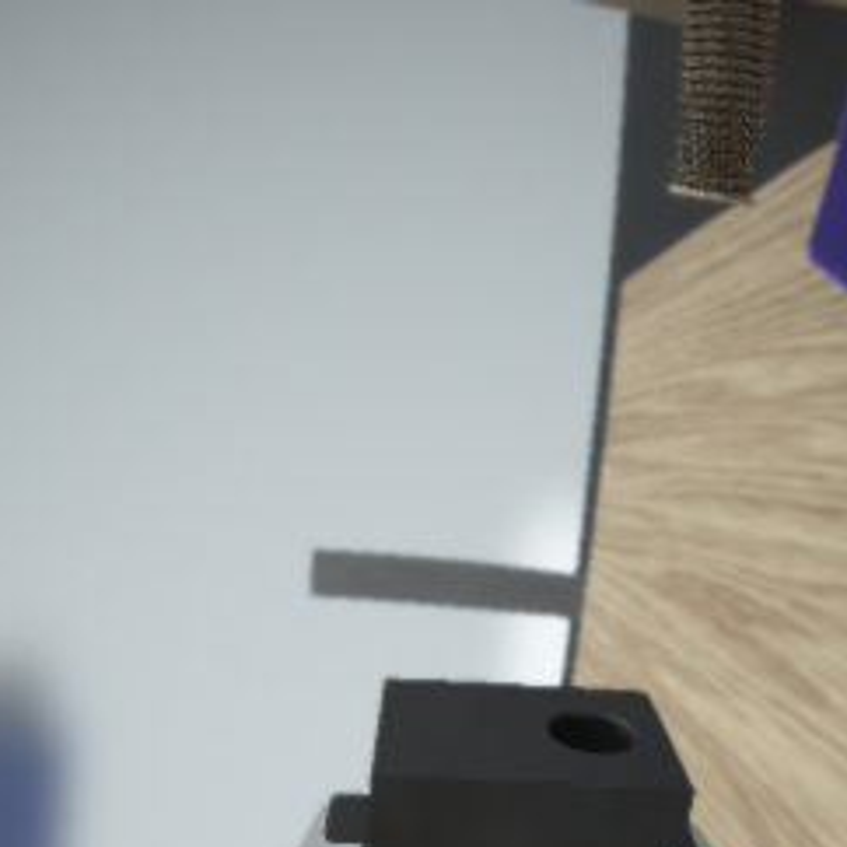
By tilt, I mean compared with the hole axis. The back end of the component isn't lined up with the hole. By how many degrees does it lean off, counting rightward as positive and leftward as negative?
+2.6°
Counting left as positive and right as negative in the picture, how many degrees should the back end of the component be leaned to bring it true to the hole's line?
2.6°
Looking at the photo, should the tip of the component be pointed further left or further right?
It should be pointed further right.
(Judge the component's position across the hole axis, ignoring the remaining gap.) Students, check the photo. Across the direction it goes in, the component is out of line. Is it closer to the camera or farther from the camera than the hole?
Closer
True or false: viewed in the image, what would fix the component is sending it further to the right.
False
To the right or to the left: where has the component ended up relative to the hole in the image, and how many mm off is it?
To the right, 5.8 mm
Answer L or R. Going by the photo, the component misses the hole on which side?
R
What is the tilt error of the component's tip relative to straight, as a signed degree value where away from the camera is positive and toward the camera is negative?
+12.5°
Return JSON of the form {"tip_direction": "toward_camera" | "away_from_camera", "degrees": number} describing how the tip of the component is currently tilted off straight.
{"tip_direction": "away_from_camera", "degrees": 12.5}
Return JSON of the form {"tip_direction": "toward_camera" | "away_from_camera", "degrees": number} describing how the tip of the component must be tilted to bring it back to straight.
{"tip_direction": "toward_camera", "degrees": 12.5}
